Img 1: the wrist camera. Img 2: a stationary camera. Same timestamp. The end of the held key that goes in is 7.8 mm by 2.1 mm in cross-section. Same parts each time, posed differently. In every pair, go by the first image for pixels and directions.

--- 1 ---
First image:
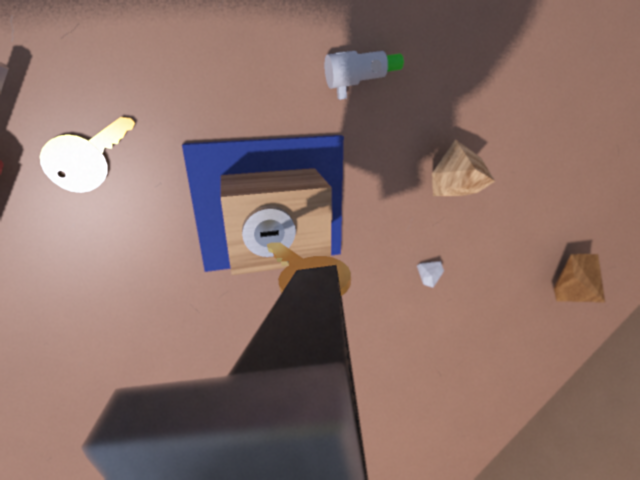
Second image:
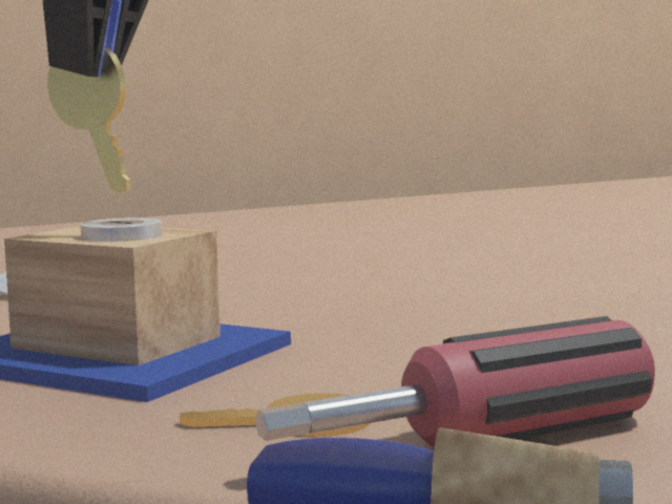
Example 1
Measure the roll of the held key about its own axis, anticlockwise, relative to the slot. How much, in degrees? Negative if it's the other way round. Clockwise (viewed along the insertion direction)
7.0

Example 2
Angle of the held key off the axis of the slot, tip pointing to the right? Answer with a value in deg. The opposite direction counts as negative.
-21.6

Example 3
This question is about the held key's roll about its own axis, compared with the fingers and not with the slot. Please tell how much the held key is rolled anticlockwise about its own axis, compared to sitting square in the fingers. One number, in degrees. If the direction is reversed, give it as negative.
-1.6

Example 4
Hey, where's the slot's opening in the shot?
(269, 233)

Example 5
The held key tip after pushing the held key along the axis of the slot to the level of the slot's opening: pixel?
(267, 236)

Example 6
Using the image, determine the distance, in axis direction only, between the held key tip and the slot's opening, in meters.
0.0091

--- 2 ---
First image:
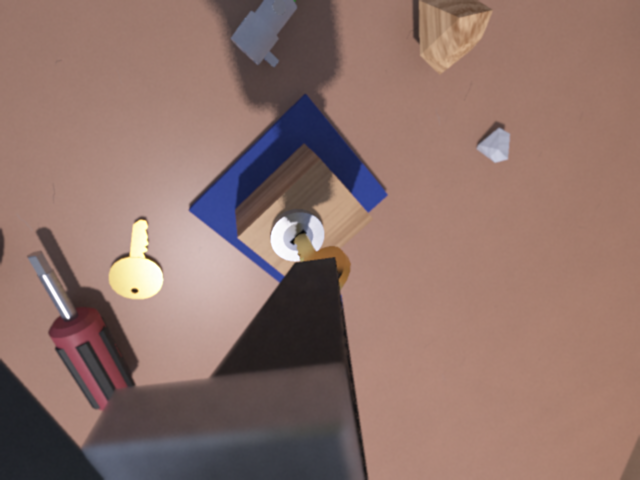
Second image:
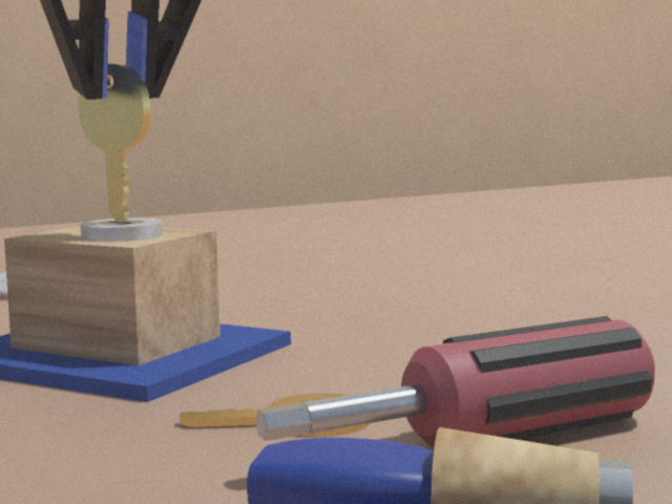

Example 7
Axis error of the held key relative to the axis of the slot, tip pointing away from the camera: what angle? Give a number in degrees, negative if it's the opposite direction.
0.7

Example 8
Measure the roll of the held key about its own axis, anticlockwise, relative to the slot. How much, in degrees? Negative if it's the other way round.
-2.2

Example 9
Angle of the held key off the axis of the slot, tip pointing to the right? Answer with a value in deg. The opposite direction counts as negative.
-1.5

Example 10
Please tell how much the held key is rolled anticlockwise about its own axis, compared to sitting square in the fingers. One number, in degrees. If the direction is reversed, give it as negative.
29.2

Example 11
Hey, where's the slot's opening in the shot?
(298, 237)

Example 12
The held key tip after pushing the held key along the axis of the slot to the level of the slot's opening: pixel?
(298, 237)

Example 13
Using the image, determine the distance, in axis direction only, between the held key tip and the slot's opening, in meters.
0.0002

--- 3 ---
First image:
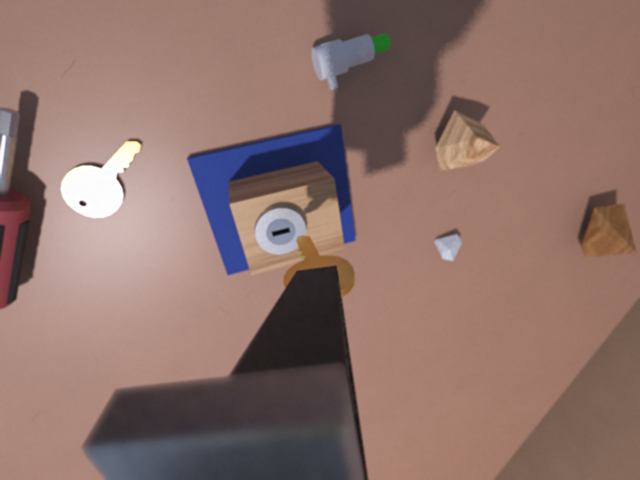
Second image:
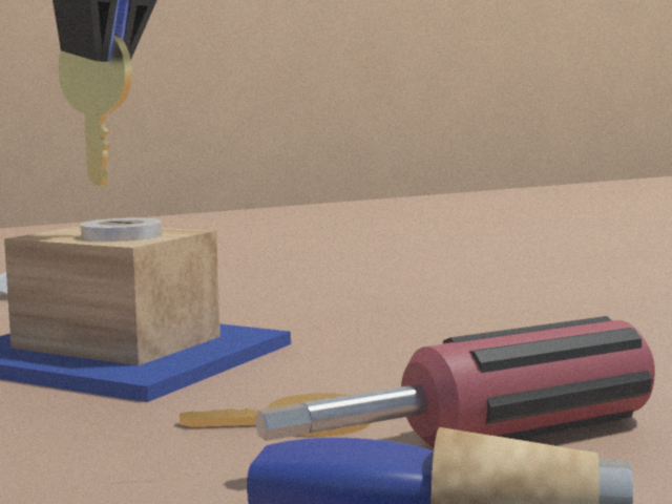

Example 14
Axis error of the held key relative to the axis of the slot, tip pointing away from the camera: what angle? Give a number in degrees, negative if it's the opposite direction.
0.0

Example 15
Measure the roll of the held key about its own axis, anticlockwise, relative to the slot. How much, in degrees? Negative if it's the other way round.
0.0

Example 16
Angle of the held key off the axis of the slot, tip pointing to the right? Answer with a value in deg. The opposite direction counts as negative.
0.0

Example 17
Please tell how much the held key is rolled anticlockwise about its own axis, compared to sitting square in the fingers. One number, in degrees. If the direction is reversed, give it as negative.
0.0

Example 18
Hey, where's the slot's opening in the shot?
(281, 232)

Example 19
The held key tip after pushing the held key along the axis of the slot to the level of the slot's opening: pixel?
(295, 227)

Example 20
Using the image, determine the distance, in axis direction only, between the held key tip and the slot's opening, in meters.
0.0108
